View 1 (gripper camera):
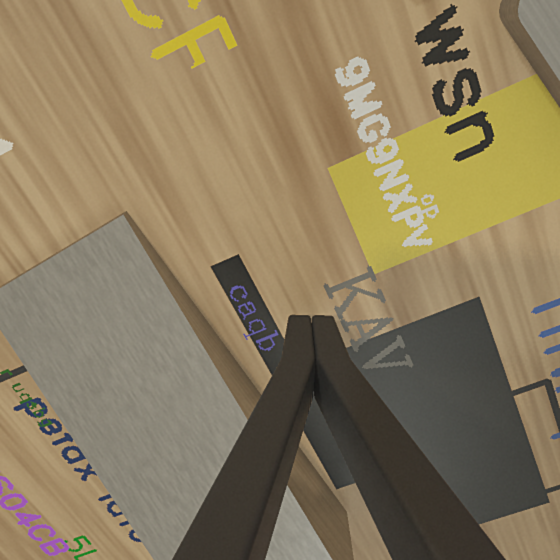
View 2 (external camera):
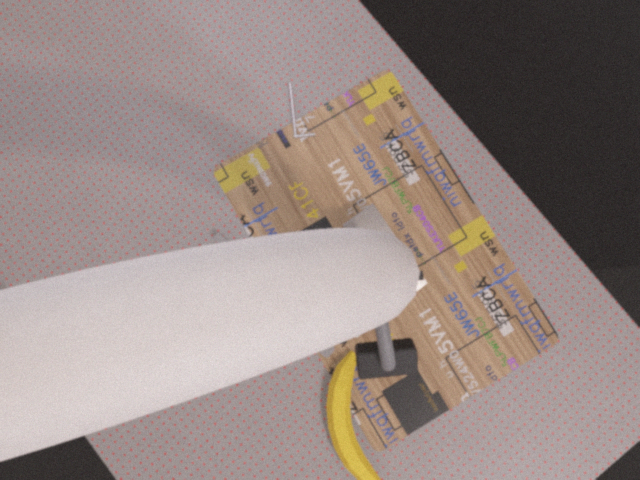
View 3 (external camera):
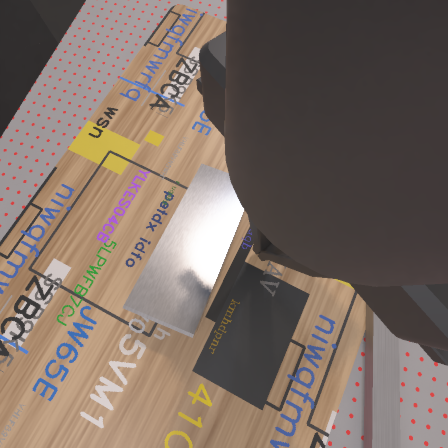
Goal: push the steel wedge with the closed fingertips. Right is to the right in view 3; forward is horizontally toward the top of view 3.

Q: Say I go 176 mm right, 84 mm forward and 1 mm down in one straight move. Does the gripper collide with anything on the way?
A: Yes
